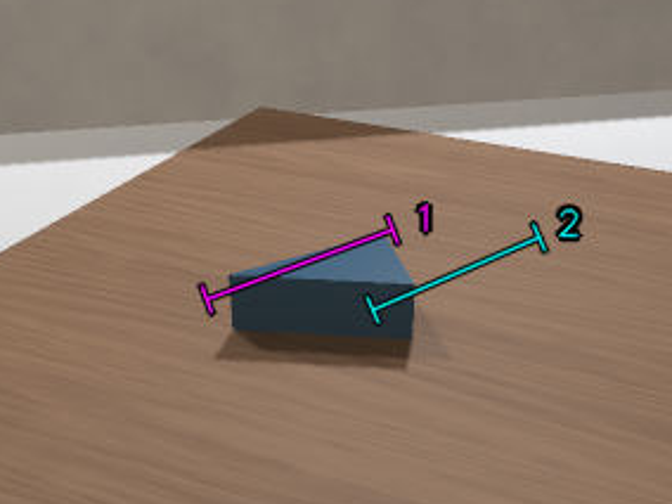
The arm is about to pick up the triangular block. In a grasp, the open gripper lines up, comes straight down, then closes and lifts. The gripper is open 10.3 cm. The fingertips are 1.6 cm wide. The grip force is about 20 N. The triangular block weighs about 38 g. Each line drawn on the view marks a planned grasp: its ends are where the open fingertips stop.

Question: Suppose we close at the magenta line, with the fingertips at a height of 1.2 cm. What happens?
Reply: The fingers miss it, and close on air.
